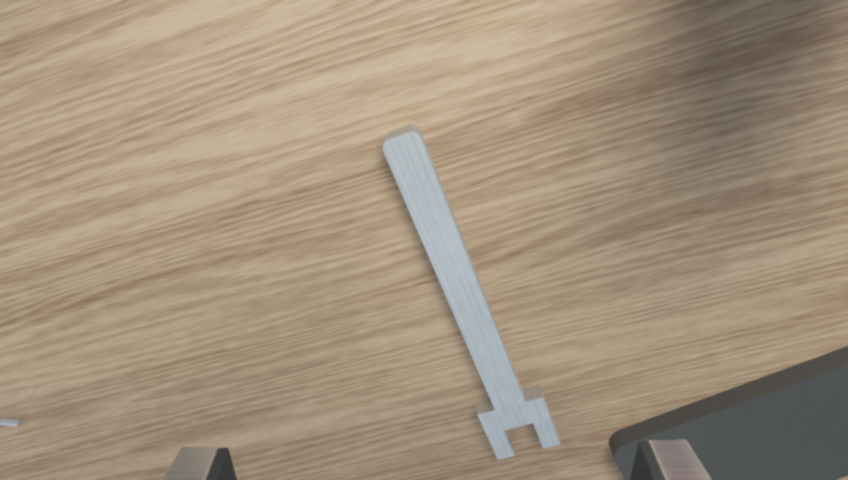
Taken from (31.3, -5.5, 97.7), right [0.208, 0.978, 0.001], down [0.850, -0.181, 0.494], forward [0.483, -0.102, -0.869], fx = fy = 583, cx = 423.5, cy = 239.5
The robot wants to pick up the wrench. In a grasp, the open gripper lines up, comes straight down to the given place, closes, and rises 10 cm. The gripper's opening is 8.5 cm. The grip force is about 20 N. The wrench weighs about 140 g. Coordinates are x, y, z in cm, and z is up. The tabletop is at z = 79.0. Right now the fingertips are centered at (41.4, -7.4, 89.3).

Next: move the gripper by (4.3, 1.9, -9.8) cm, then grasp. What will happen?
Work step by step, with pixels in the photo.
Open fingertips: (389, 324) and (606, 320)
Their height above the table: 0.5 cm
Way in: clear.
The fingers overlap it by 0.3 cm from their tips.
Width at the pads: 1.7 cm
Once gripped, the pads press on it head-on.
Weight: about 140 g
Center of mass: (479, 327), 0.3 cm horizontally from the middle of where it's gripped
The pads can hold that.
Answer: It's held firmly, and lifts cleanly.

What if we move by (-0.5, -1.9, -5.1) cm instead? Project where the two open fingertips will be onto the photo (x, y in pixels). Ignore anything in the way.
(214, 317) and (509, 313)

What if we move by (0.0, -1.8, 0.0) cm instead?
(156, 479) and (548, 473)

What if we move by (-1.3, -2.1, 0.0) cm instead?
(115, 440) and (525, 434)

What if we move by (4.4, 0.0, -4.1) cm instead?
(323, 453) and (596, 449)

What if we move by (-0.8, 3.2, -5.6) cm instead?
(383, 268) and (682, 263)
